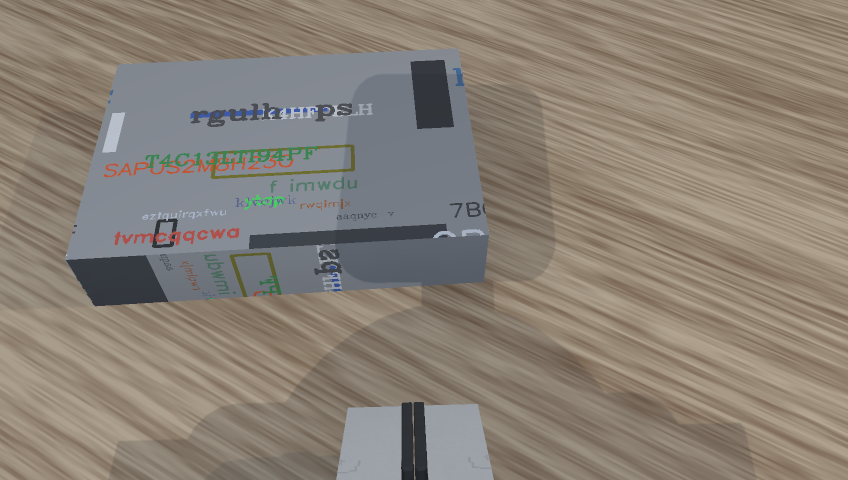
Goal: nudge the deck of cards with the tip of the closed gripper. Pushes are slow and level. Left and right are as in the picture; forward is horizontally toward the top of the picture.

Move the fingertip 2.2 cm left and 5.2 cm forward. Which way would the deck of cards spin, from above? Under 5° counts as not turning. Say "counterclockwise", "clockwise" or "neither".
neither

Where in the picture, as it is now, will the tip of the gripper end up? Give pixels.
(310, 198)

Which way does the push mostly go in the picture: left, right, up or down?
up

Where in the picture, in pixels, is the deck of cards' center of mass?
(290, 167)

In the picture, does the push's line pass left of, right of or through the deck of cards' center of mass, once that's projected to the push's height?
Through it
